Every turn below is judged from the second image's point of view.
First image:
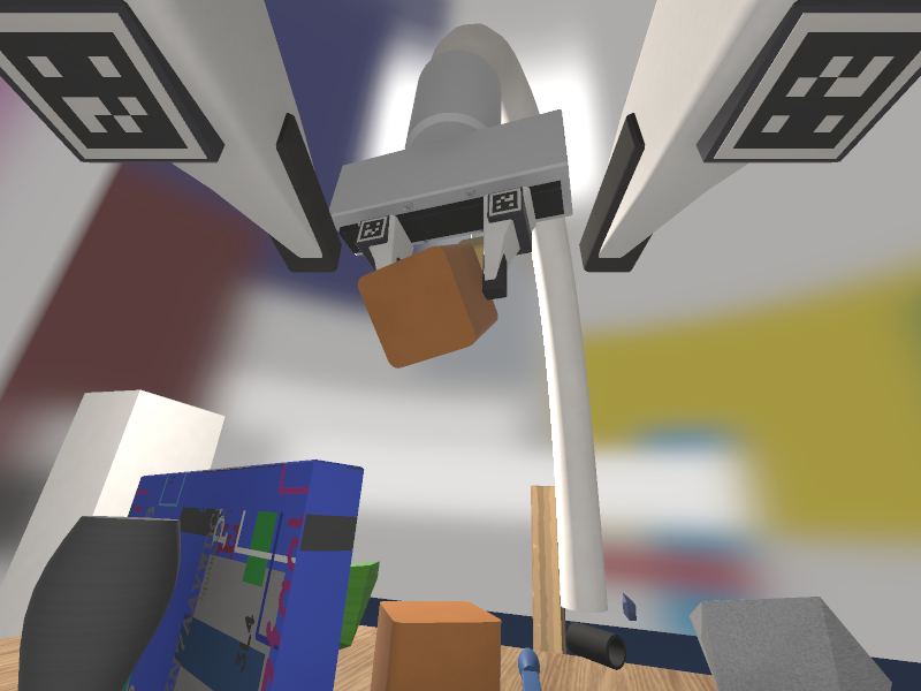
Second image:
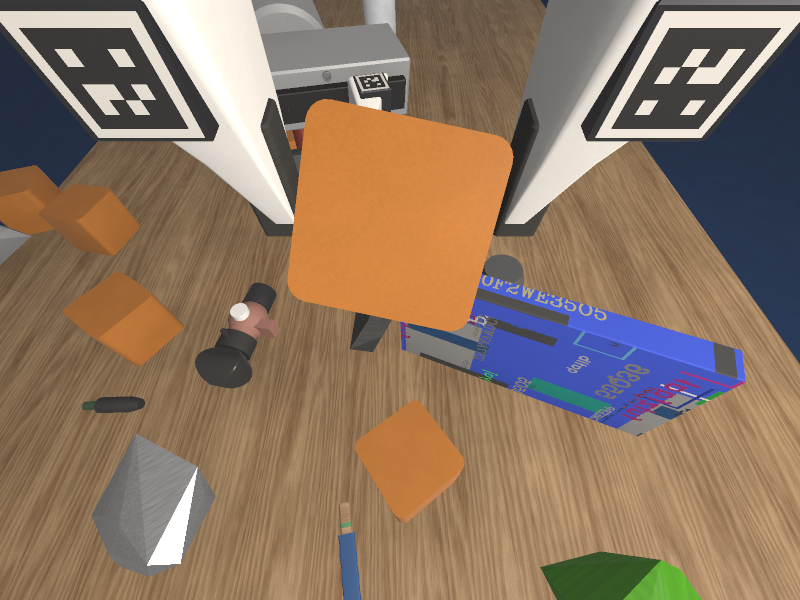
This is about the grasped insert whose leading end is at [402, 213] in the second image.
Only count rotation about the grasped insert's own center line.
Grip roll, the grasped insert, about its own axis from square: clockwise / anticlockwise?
clockwise
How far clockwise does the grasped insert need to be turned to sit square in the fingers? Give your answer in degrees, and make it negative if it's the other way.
-11.6
